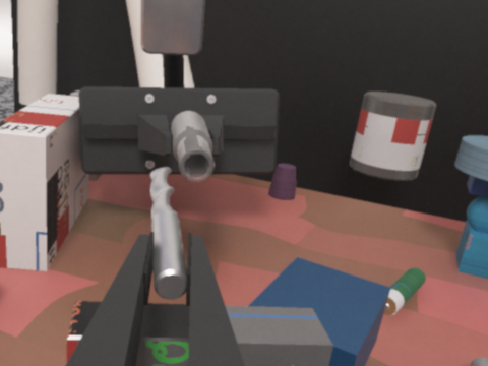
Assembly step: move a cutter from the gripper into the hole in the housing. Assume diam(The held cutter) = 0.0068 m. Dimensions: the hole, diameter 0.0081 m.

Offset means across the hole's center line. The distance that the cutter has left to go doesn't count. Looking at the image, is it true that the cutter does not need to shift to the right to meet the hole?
No
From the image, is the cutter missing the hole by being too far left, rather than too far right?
Yes
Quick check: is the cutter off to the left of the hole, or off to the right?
It's off to the left.
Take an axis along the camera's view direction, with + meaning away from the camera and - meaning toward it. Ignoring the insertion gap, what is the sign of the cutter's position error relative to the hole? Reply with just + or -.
-
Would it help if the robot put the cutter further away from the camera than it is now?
Yes
